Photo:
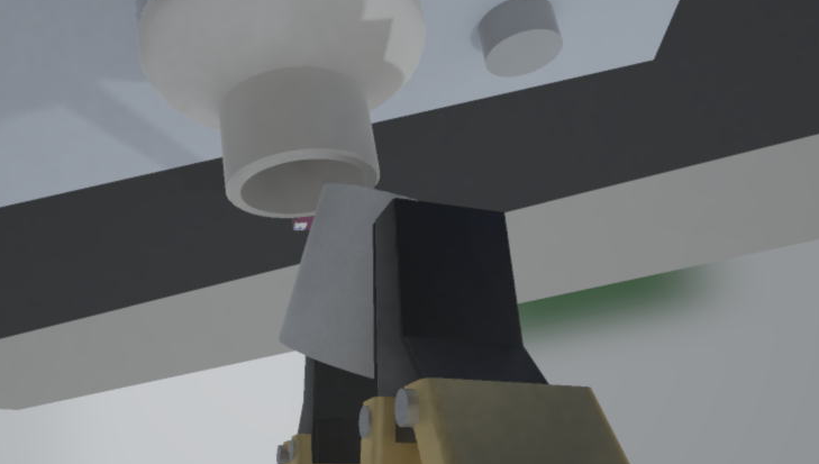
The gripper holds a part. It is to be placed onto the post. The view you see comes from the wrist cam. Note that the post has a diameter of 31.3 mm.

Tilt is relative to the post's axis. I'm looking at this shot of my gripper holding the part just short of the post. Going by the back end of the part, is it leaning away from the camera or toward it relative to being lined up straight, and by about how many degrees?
Away from the camera, 16.3°
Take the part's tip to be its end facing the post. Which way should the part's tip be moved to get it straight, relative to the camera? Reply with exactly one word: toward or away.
away
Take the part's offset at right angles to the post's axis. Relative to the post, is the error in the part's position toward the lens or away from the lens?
Toward the lens
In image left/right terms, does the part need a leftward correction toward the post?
Yes
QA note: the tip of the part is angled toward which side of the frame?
Right
